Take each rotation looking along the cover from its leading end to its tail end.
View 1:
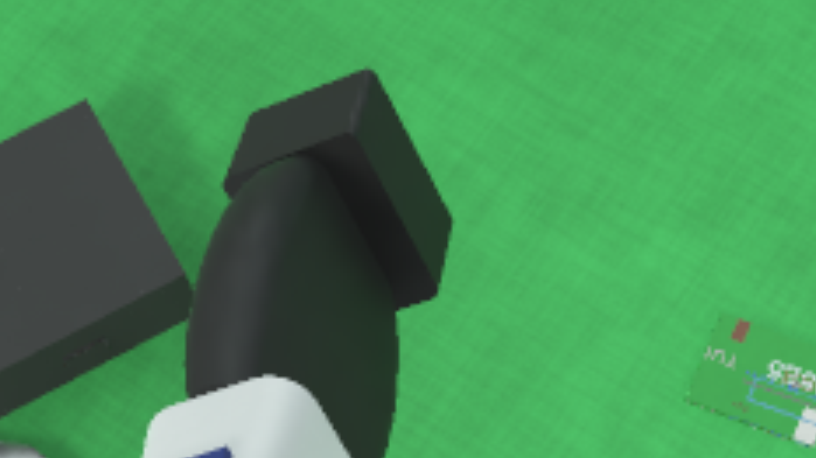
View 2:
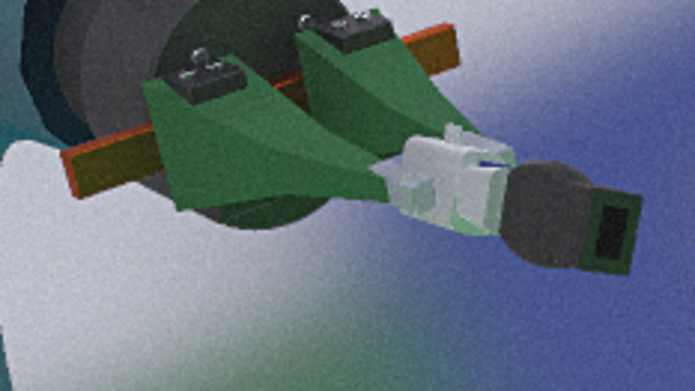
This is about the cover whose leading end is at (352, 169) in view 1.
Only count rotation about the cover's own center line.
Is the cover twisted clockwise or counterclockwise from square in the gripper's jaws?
clockwise
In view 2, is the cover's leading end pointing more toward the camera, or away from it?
toward
